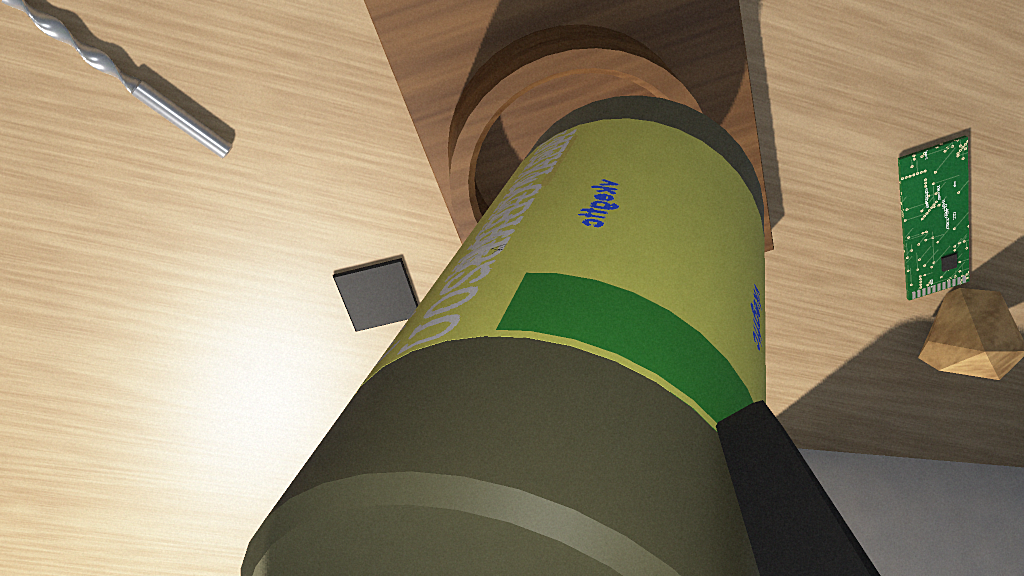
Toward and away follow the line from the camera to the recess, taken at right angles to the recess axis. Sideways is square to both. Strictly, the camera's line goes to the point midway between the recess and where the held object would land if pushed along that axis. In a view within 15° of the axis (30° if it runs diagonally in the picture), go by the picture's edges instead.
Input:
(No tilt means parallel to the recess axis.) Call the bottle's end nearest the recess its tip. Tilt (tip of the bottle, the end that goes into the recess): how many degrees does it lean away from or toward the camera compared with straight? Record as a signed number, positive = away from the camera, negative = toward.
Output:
10.9°
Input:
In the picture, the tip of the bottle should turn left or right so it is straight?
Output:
left
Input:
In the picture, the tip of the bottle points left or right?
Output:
right
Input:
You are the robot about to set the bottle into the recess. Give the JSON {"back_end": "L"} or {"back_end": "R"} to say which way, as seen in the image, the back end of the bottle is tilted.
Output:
{"back_end": "L"}
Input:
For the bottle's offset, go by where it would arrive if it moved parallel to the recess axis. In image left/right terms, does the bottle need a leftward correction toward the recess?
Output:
Yes
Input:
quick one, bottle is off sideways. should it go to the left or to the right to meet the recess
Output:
to the left
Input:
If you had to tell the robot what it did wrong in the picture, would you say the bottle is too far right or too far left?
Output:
I'd say it's too far right.
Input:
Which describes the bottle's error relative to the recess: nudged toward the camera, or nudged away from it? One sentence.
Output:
It's nudged toward the camera.
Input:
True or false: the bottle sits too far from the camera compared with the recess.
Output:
False
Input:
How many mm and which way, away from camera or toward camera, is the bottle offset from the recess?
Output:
13.8 mm toward the camera.
